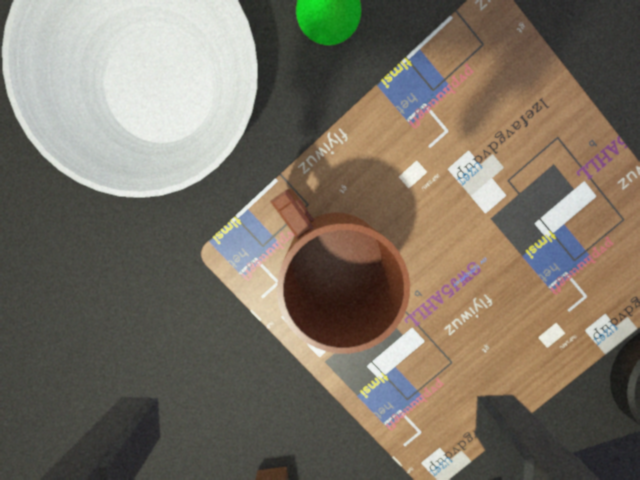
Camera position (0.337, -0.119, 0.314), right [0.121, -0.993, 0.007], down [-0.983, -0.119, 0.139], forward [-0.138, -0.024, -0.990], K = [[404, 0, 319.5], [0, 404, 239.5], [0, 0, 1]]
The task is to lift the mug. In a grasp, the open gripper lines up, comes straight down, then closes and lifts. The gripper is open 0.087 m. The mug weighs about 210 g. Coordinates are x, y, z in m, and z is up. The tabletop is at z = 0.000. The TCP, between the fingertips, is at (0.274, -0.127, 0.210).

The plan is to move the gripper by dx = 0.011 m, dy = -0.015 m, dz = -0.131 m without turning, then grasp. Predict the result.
It's held firmly, and lifts cleanly.

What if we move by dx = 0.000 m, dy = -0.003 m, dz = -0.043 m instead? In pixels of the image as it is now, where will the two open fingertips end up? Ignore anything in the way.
(211, 353) and (439, 351)

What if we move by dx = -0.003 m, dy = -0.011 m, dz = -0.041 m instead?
(231, 365) and (461, 363)

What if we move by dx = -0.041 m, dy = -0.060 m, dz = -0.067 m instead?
(342, 429) and (532, 428)

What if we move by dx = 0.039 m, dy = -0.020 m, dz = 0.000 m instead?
(245, 287) and (574, 286)
